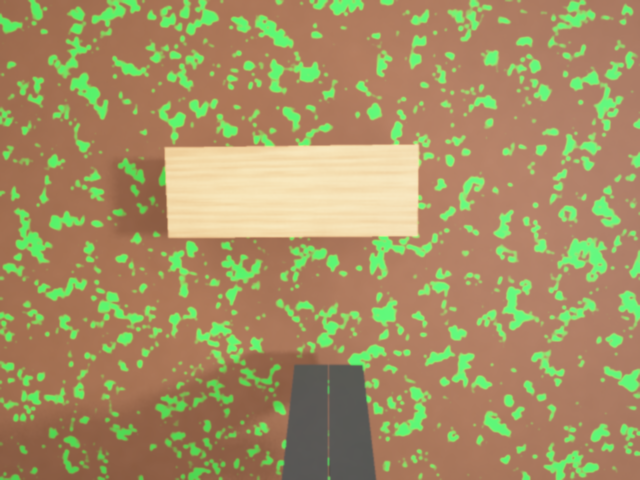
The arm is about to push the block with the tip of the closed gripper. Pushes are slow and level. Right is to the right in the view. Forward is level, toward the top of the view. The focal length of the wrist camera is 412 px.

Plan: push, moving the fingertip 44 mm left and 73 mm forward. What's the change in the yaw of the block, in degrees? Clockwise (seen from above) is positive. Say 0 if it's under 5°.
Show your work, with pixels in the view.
The push goes from [328, 381] to [201, 178].
In the view, it goes mostly up.
The center of mass is at [295, 193].
The push's line passes left of the center of mass.
Pushing up, left of the center of mass, turns it clockwise.
Answer: 33
